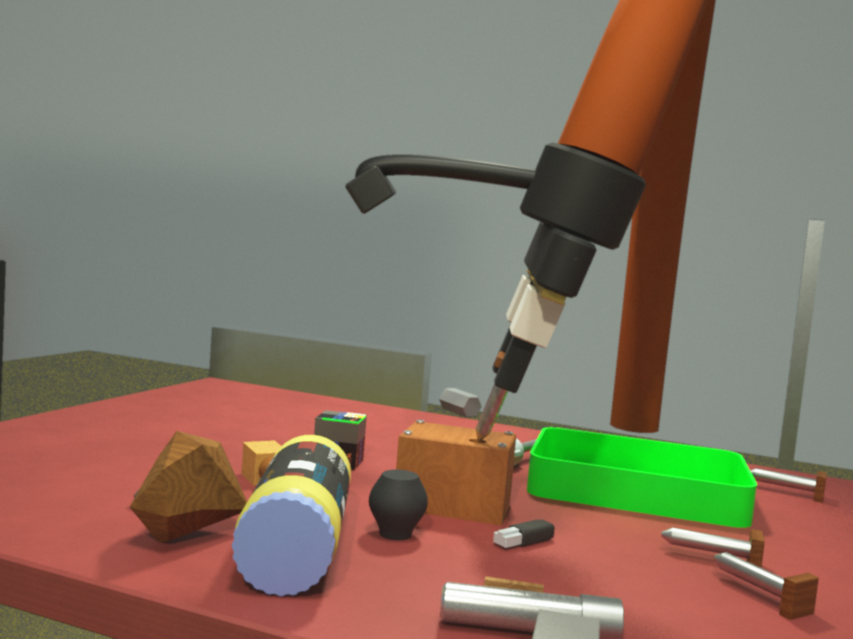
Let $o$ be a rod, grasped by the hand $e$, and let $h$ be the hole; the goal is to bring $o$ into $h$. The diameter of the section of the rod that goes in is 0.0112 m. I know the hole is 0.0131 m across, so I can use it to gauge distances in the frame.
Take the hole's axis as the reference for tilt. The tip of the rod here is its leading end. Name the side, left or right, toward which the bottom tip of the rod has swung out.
left
